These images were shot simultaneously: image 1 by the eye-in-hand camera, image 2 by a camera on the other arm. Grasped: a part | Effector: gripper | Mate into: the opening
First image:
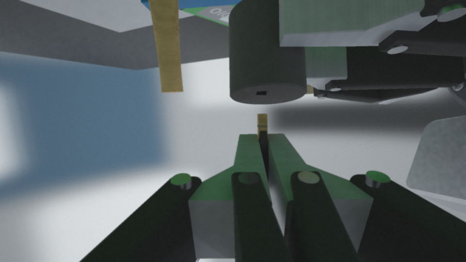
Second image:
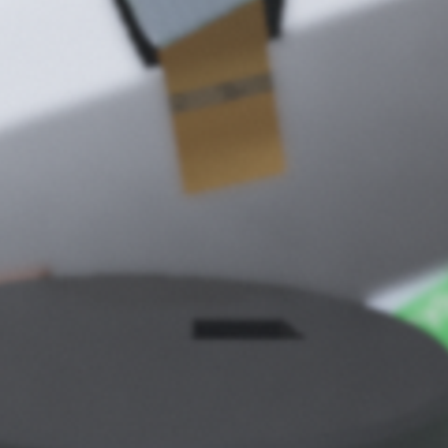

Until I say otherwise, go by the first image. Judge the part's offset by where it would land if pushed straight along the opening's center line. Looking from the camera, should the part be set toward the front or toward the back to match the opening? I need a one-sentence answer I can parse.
It should be set toward the front.
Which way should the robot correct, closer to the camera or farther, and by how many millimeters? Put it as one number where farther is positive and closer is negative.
-1.1 mm
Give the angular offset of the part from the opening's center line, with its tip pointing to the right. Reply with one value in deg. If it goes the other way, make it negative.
0.9
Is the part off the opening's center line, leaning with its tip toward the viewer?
Yes
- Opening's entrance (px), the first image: [261, 93]
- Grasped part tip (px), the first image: [262, 113]
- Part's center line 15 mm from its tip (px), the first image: [262, 156]
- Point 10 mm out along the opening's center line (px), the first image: [262, 121]
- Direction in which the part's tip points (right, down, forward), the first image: [-0.03, -0.99, -0.13]
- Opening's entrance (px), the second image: [243, 328]
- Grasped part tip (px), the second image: [230, 178]
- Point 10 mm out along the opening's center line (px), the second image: [259, 111]
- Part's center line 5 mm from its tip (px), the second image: [212, 67]
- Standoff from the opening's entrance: 7.0 mm
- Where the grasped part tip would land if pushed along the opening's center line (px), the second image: [220, 329]
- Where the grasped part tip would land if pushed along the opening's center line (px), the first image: [261, 94]
